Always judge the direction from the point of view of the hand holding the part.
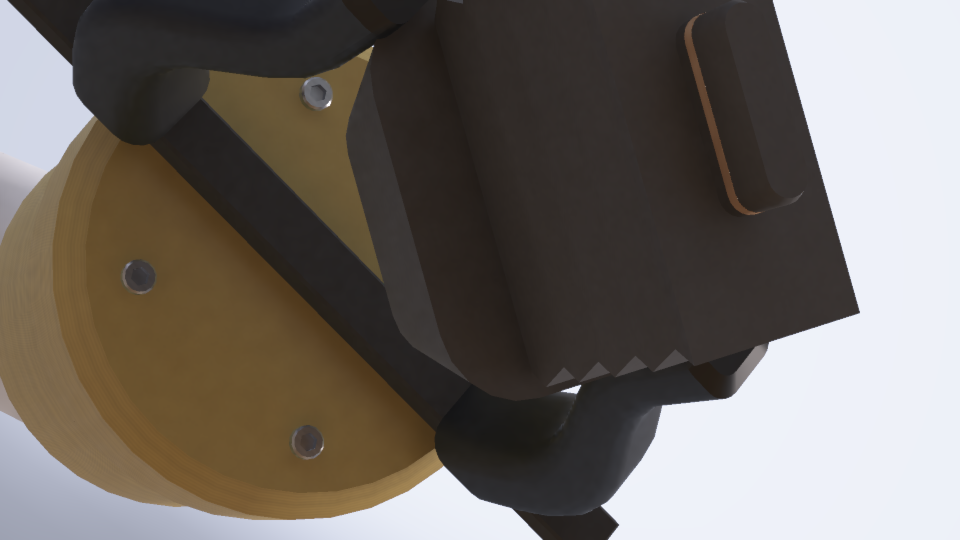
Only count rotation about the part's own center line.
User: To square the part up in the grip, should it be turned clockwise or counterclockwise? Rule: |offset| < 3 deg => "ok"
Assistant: clockwise
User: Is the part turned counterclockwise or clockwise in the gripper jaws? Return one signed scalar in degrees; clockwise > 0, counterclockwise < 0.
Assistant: -31
